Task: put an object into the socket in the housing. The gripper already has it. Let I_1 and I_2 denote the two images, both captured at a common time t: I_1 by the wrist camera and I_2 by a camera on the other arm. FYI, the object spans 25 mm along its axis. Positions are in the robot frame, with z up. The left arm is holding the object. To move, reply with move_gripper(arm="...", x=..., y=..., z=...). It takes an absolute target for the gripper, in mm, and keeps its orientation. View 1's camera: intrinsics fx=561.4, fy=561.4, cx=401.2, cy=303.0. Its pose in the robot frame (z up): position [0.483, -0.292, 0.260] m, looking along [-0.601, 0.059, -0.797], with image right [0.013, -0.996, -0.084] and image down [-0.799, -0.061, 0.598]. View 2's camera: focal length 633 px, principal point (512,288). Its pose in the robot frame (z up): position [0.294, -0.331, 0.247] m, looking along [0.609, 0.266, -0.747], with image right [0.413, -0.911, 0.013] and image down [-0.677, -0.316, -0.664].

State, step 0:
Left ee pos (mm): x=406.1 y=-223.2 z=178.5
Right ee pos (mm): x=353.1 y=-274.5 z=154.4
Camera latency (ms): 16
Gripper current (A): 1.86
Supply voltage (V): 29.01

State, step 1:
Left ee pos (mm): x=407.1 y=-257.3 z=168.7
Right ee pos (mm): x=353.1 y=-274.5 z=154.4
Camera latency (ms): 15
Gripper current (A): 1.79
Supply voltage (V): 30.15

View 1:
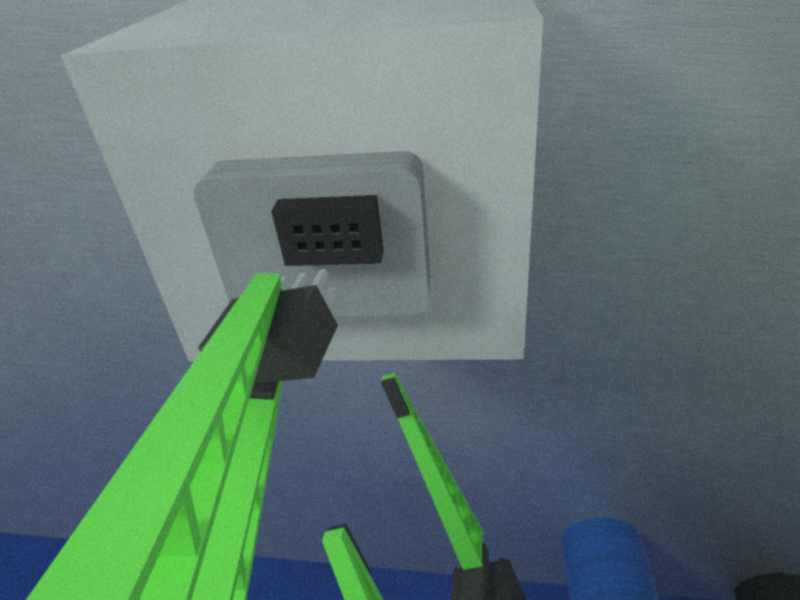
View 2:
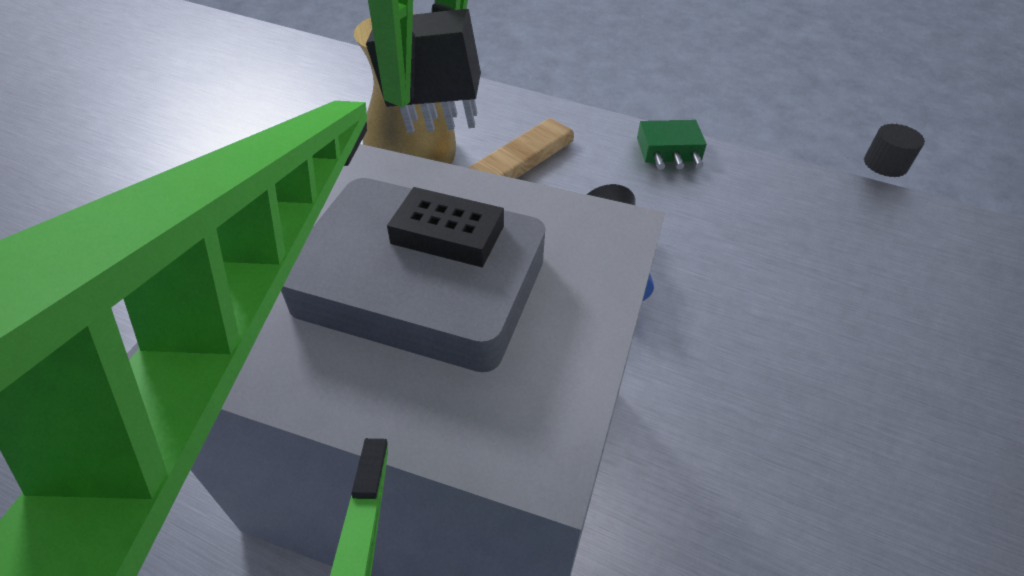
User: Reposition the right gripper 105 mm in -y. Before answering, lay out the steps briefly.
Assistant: Now at x=353.1 y=-274.5 z=154.4
Move by x=0.0 y=-105.0 z=0.0
x: 353.1 + 0.0 = 353.1
y: -274.5 - 105.0 = -379.5
z: 154.4 + 0.0 = 154.4
So: move_gripper(arm="right", x=353.1, y=-379.5, z=154.4)
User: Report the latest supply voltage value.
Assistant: 30.15 V
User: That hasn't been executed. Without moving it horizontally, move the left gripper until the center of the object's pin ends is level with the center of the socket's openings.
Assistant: move_gripper(arm="left", x=407.1, y=-257.3, z=141.0)
